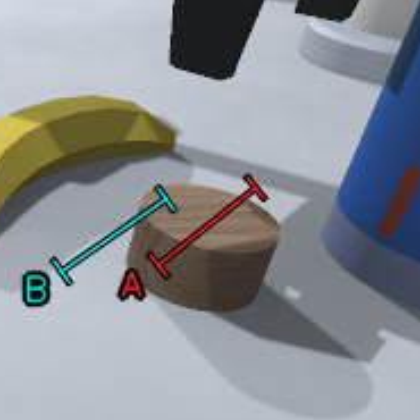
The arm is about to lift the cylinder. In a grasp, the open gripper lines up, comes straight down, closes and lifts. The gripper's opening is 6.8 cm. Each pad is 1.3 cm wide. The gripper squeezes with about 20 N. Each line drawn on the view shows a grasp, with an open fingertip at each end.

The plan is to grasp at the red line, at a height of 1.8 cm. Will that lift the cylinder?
Yes
